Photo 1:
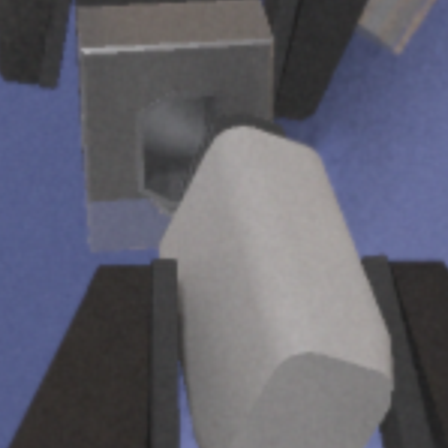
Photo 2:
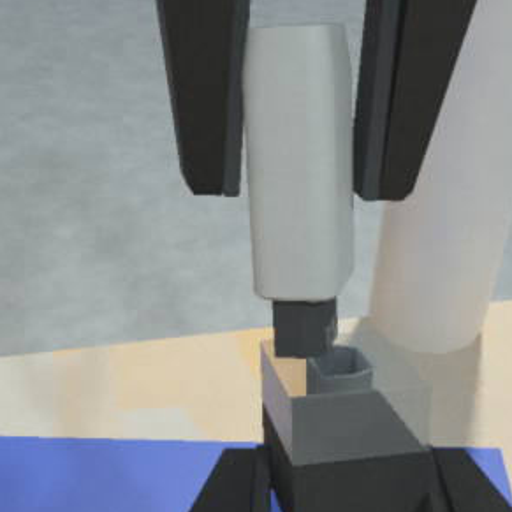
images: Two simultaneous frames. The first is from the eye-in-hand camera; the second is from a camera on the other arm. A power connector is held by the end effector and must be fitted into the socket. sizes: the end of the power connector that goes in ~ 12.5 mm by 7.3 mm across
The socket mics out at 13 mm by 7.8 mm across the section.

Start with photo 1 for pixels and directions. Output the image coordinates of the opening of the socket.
[179, 150]

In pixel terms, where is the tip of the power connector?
[226, 161]

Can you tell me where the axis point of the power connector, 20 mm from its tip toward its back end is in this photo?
[255, 265]

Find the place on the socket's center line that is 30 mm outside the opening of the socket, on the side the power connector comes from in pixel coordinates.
[209, 311]

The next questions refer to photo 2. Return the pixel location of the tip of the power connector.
[308, 344]

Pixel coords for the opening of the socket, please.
[339, 359]

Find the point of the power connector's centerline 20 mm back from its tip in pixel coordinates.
[303, 213]

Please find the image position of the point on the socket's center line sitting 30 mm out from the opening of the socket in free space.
[339, 161]

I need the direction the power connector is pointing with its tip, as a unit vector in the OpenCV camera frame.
[0.04, 0.93, 0.36]

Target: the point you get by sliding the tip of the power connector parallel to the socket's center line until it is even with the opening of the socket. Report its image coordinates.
[308, 362]

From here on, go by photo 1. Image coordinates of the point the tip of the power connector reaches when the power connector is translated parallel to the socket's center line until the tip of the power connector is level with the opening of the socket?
[223, 148]

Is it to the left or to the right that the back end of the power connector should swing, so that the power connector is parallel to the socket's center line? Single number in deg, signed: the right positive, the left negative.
-1

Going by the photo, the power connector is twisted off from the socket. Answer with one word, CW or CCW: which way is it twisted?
CW

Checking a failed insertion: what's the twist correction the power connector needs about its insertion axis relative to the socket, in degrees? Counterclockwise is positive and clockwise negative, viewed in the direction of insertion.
25°

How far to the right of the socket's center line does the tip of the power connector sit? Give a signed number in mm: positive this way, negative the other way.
4.8
